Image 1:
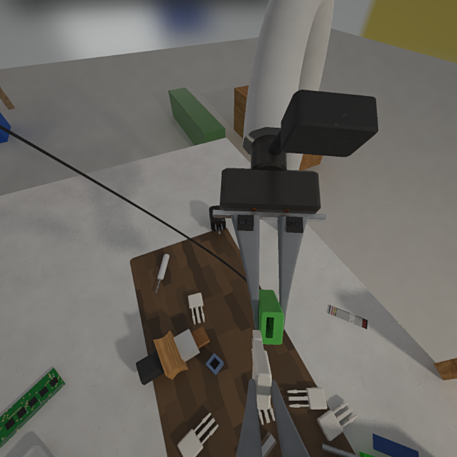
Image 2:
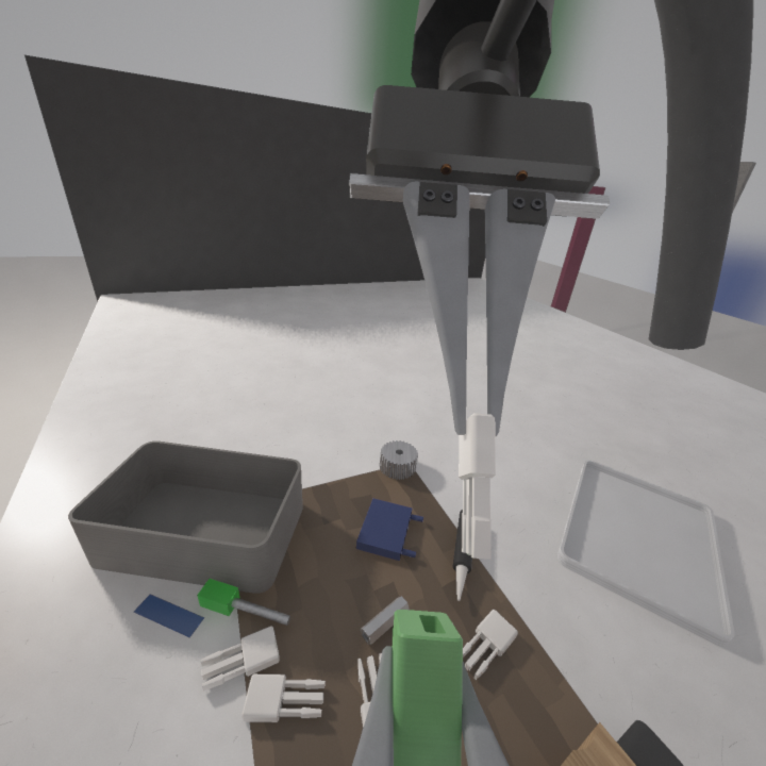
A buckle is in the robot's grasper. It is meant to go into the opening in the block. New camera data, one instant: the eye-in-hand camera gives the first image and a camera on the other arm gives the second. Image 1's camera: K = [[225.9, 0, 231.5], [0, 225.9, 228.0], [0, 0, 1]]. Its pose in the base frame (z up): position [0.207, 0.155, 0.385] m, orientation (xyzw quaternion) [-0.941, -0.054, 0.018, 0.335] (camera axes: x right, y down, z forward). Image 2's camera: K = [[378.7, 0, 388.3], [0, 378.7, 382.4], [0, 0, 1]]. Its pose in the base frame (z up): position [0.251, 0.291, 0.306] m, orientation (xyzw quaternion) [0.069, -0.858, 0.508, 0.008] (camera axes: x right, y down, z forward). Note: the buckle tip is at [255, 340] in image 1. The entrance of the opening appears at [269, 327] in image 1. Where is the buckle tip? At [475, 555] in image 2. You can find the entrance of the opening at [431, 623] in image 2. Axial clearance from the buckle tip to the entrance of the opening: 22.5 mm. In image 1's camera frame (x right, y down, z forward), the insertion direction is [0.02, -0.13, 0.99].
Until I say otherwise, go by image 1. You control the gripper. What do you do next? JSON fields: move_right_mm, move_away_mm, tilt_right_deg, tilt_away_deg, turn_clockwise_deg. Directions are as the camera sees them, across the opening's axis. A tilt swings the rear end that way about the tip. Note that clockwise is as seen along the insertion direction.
{"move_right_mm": 13.3, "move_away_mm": 5.7, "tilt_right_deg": 0, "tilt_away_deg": 0, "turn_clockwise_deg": 0}
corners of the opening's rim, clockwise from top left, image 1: [266, 317], [274, 317], [272, 338], [265, 338]
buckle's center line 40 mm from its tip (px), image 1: [261, 381]
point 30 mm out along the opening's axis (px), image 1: [275, 350]
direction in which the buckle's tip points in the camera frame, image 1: [0.02, -0.13, 0.99]
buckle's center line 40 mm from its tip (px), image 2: [475, 441]
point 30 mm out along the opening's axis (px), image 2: [434, 528]
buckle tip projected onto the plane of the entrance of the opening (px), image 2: [475, 629]
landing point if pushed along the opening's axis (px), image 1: [253, 324]
